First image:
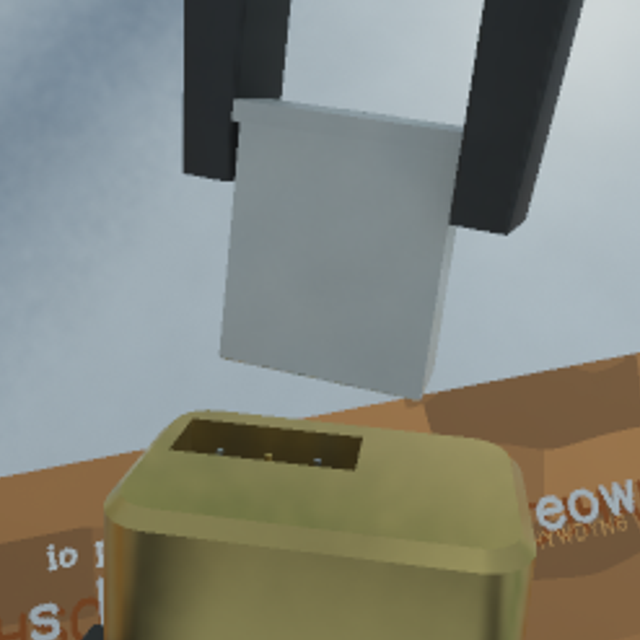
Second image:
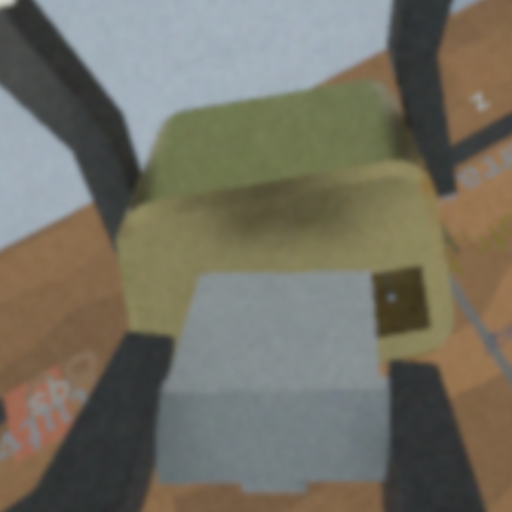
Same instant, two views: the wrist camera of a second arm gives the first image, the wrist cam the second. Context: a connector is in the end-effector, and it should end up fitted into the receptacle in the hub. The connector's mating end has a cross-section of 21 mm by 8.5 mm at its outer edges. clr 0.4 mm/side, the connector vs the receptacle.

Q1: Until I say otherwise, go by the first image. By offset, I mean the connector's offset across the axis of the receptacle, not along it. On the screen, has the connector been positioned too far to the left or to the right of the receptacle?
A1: It has been positioned too far to the right.

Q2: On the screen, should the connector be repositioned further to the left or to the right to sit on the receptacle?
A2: It should be repositioned further to the left.

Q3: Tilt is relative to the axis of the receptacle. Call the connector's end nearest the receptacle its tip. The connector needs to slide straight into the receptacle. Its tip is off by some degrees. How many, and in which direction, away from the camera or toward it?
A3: 2 degrees, away from the camera.

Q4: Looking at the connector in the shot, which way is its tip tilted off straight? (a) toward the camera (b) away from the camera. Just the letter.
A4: b

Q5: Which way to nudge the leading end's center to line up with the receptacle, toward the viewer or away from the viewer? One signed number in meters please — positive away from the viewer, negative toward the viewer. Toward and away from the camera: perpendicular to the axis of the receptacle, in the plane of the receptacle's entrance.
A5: 0.010

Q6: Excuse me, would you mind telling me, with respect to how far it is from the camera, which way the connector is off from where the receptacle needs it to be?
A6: Too near the camera

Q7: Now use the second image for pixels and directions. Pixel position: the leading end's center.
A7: (286, 305)

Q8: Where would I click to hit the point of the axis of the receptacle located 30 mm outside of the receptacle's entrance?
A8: (371, 450)

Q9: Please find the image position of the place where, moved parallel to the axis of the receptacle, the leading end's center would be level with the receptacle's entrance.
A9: (285, 255)

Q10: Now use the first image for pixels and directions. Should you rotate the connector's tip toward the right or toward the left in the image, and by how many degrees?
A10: Toward the right, 3°

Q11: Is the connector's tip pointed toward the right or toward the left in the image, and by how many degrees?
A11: Toward the left, 3°

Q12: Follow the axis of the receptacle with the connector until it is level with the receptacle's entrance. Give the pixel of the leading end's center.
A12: (320, 487)

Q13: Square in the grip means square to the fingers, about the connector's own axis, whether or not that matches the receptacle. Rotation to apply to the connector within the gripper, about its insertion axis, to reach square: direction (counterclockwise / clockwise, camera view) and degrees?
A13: clockwise, 7°

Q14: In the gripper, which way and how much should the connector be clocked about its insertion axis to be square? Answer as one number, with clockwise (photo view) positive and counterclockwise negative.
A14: 7°

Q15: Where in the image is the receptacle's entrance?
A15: (269, 443)

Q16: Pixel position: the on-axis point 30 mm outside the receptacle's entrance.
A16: (281, 194)

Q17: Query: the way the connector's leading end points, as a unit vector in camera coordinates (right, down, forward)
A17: [-0.12, 0.96, 0.24]

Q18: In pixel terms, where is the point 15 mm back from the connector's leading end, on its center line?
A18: (346, 226)

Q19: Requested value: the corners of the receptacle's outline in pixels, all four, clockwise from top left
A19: (192, 418), (363, 437), (355, 471), (168, 449)

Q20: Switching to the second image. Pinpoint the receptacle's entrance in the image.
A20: (349, 310)

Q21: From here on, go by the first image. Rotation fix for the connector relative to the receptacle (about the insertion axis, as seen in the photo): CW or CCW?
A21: CCW

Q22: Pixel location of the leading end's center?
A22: (328, 366)

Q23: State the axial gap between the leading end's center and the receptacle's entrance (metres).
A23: 0.014 m

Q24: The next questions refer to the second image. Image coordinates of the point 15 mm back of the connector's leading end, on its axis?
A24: (279, 372)

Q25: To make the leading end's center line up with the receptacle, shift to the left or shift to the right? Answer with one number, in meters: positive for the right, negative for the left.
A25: 0.008

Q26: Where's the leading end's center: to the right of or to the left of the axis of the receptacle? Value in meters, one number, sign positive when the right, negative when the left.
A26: -0.008

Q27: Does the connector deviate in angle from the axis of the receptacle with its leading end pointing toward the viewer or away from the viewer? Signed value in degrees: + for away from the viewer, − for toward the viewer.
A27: 1

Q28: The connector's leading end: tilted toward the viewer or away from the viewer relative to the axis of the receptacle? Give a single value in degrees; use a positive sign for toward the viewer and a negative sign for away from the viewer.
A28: -1
